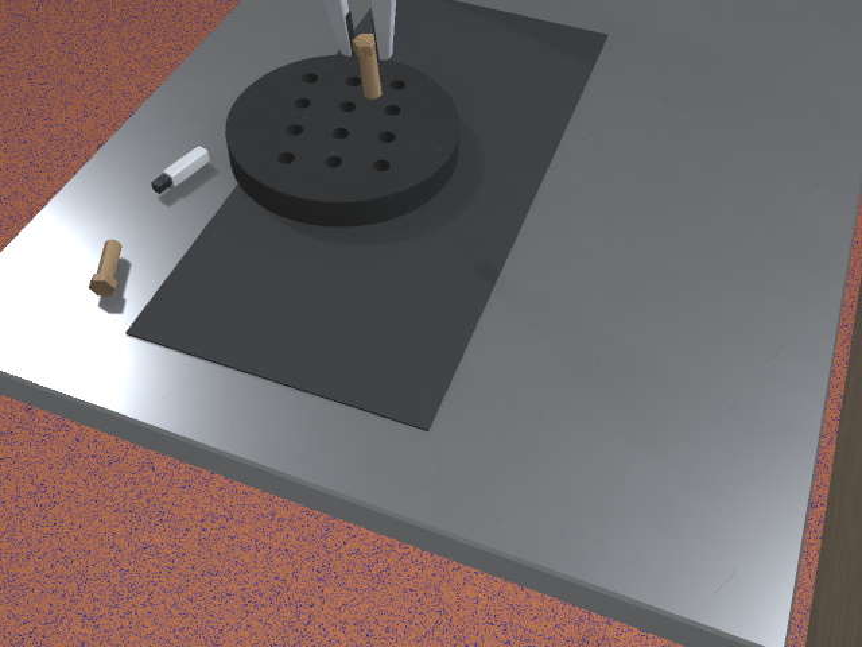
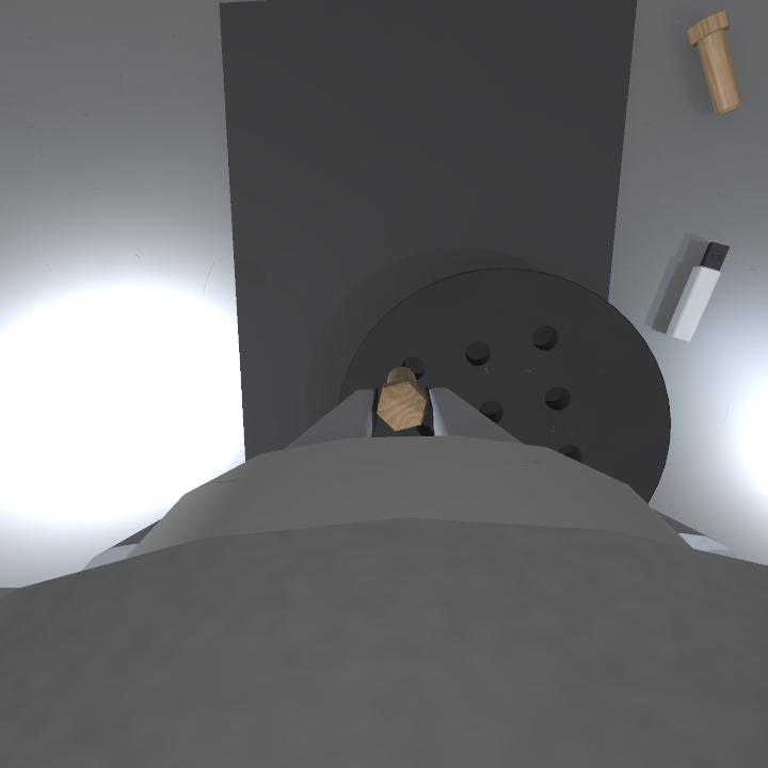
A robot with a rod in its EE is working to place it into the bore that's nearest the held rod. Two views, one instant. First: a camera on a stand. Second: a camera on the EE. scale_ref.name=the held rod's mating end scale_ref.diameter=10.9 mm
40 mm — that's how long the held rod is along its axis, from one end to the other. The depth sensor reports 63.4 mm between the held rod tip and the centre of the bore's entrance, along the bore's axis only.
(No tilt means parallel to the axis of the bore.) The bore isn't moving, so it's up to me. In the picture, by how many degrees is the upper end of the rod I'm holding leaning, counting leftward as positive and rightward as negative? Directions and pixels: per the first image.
5.8°

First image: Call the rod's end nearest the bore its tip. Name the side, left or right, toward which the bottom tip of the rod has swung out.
right

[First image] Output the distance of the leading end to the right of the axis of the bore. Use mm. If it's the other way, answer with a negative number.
-3.9

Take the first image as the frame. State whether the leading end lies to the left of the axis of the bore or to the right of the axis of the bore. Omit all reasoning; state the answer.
Left
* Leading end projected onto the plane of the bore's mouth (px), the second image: (415, 353)
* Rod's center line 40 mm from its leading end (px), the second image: (402, 406)

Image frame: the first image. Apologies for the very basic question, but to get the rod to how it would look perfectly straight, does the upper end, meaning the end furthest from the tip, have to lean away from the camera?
No

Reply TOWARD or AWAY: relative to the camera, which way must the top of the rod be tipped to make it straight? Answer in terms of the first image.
TOWARD
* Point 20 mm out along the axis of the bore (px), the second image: (409, 376)
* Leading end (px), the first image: (373, 95)
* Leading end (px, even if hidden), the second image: (401, 379)
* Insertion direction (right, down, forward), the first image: [-0.02, 0.65, 0.76]
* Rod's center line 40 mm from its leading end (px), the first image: (365, 40)

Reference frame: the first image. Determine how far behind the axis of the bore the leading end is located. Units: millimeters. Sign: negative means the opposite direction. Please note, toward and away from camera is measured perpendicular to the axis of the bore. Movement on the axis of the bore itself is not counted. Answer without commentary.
-6.6

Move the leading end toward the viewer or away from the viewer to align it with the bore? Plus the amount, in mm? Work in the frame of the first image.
Away, 6.6 mm
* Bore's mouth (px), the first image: (381, 165)
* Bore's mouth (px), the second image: (413, 368)
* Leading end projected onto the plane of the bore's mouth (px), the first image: (375, 172)

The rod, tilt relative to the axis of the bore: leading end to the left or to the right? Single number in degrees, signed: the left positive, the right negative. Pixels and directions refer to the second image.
6.6

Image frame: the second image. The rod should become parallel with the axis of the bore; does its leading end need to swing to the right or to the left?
Right
